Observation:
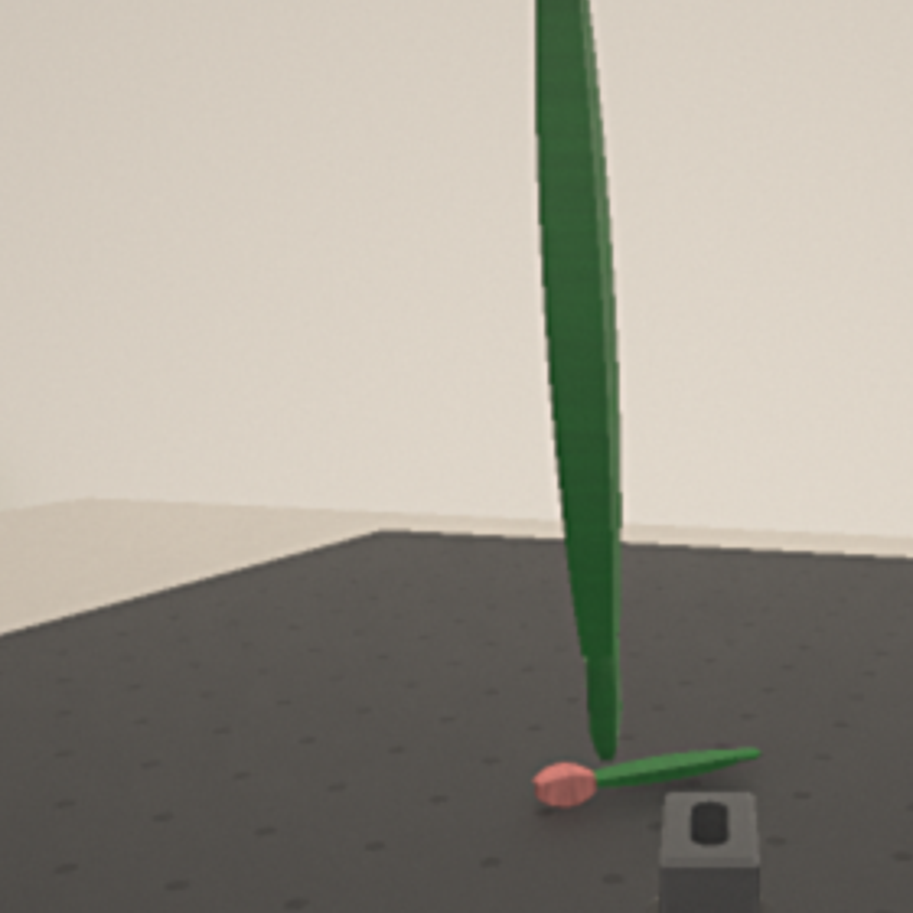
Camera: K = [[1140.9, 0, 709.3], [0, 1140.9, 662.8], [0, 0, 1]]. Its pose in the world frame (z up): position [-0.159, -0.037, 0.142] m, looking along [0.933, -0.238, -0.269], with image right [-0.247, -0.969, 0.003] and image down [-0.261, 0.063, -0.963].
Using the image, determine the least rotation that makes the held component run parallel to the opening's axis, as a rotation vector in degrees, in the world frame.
[1, 0, 0]
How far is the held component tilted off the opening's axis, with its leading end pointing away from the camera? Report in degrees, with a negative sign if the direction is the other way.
0
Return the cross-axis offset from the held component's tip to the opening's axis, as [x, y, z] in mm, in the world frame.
[-1.9, -6.1, 0.0]
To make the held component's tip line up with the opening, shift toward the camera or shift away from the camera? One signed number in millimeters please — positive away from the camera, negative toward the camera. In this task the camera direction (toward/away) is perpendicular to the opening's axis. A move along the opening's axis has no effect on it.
-0.6
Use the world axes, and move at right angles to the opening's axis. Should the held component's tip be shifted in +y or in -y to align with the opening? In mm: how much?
-y, 6.1 mm
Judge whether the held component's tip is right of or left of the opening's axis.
left
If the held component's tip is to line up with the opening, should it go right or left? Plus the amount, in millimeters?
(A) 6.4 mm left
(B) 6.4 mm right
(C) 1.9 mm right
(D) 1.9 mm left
B
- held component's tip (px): (607, 751)
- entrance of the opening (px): (709, 822)
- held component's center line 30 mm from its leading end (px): (578, 240)
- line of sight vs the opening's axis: 61°
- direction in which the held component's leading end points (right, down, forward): [0.02, 0.93, 0.36]
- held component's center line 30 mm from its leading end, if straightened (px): (589, 240)
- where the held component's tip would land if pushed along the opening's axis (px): (610, 820)
